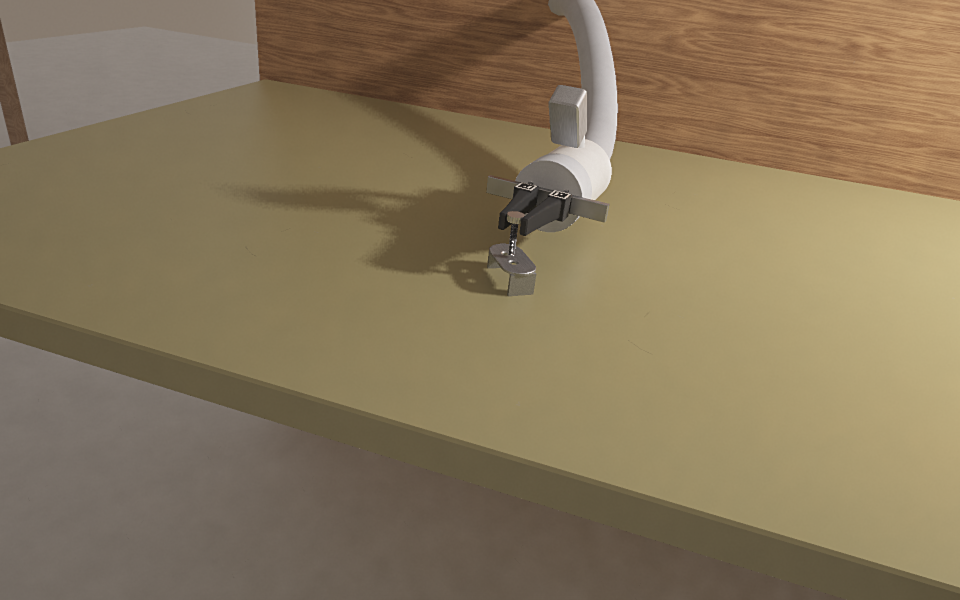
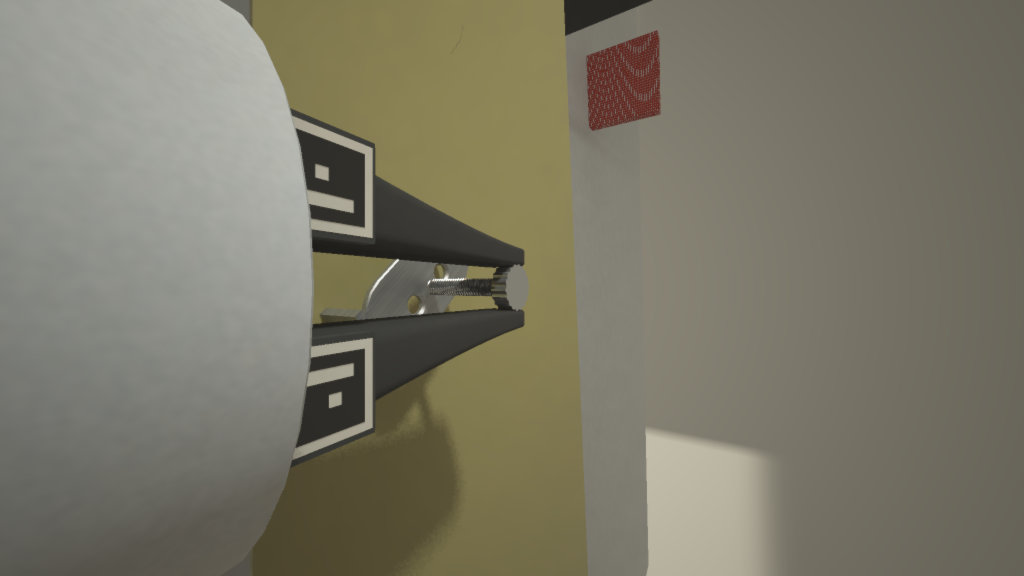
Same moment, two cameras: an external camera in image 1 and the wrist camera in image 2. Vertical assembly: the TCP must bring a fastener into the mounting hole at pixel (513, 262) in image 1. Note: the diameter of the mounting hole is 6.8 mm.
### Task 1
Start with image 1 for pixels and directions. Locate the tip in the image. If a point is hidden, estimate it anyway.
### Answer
(511, 254)

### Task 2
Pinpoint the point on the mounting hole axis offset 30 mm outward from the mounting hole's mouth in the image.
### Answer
(517, 228)

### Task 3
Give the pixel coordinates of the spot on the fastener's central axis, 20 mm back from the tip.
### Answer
(513, 232)

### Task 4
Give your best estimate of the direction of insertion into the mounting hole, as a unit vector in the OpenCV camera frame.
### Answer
[-0.09, 0.87, 0.48]

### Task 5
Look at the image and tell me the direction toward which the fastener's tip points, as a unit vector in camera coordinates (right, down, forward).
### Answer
[-0.09, 0.87, 0.48]

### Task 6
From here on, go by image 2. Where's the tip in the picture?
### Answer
(432, 287)

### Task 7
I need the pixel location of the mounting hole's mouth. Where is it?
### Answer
(441, 272)

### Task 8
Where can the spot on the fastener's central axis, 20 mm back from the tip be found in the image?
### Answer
(476, 287)

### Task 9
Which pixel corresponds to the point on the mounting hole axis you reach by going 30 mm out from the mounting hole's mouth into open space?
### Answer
(507, 270)

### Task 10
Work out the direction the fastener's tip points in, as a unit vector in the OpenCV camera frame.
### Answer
[-0.86, 0.00, 0.51]

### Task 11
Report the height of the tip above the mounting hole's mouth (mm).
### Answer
2.7

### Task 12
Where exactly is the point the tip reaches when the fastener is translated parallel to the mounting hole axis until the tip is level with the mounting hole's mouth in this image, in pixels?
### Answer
(426, 287)

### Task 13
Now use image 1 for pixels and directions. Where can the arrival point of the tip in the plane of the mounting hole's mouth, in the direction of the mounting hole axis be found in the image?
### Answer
(510, 257)

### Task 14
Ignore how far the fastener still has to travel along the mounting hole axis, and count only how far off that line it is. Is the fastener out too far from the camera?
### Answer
Yes

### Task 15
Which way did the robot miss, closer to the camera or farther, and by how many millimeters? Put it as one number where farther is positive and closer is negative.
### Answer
+9.2 mm

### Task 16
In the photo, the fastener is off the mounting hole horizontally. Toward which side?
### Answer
The left side

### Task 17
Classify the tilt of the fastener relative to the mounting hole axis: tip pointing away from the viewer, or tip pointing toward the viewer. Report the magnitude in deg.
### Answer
0°
